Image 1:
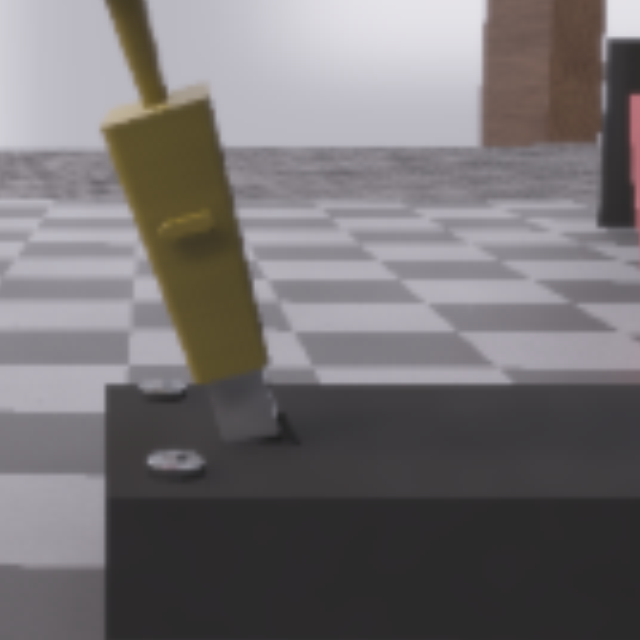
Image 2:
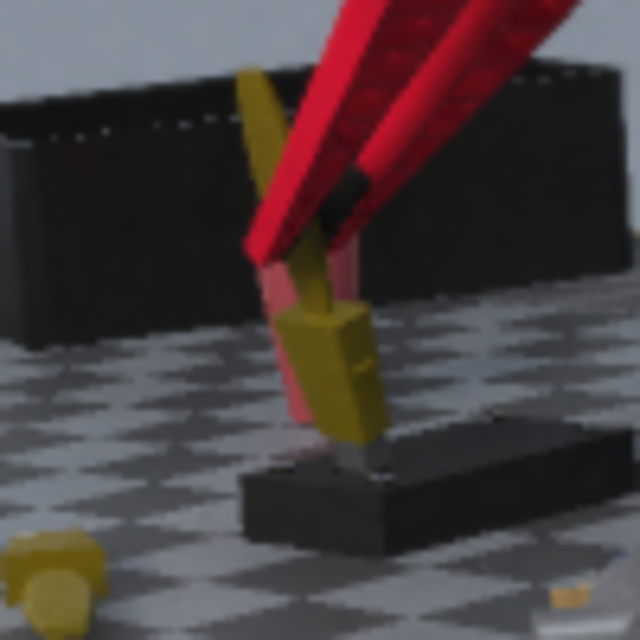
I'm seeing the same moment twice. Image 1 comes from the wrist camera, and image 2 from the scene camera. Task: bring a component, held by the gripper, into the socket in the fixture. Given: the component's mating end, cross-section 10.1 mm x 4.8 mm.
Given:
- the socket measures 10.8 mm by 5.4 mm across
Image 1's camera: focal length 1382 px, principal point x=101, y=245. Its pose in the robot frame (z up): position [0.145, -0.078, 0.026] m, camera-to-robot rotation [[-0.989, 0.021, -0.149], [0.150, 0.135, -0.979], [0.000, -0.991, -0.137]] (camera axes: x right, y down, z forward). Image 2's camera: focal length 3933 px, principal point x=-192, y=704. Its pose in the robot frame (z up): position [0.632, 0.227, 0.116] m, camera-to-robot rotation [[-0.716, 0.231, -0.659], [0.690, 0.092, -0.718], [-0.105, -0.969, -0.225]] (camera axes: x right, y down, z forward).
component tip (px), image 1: x=249, y=423
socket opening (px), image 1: x=260, y=427
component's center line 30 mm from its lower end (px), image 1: x=152, y=88
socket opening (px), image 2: x=360, y=468
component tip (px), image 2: x=364, y=465
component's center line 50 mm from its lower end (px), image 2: x=286, y=195
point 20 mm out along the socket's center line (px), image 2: x=351, y=352
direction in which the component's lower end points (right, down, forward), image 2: [0.31, 0.86, 0.40]
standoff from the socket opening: 1.0 mm
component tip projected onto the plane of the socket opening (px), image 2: x=364, y=470
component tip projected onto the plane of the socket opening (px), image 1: x=249, y=434
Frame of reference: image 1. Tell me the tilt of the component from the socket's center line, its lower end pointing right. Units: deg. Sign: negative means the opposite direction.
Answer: 16
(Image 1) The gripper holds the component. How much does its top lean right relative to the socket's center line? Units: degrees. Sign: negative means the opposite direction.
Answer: -16
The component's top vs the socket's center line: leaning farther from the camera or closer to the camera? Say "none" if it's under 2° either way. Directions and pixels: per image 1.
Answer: closer
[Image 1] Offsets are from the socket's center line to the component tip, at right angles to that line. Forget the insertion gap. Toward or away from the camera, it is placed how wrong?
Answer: Too much toward the camera
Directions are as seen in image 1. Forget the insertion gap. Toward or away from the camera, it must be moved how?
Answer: Away from the camera
